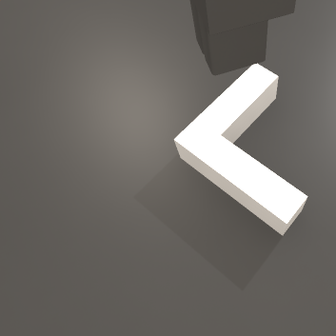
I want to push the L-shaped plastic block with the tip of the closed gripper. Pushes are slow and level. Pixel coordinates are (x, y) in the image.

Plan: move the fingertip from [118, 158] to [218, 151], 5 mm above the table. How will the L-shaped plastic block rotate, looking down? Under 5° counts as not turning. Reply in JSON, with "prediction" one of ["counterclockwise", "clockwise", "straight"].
{"prediction": "straight"}
